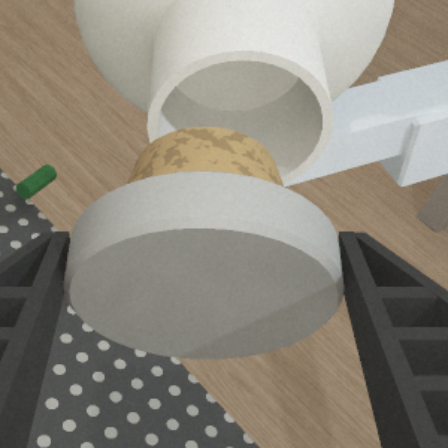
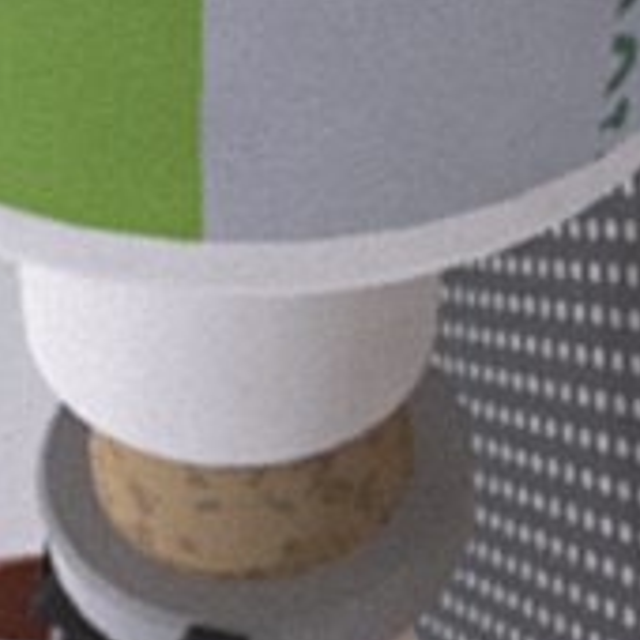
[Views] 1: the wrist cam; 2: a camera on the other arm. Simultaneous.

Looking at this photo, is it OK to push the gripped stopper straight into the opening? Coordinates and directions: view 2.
No. Swing the gripped stopper's tail end 6° left, pivoting on its leading end. Move the gripped stopper 0.6 mm left and 6.1 mm toward the camera. Then slide it straight in.
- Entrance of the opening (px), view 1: [239, 129]
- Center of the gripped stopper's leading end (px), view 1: [205, 176]
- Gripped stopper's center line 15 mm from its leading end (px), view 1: [204, 251]
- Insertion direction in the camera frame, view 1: [0.00, -0.75, 0.66]
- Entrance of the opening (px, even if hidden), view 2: [230, 307]
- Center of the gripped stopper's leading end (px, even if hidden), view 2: [237, 346]
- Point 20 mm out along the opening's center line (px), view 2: [229, 460]
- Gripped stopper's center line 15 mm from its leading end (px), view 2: [253, 451]
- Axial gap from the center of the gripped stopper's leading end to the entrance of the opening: 11.6 mm
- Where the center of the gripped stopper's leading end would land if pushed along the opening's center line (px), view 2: [239, 254]
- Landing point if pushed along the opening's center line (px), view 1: [205, 130]
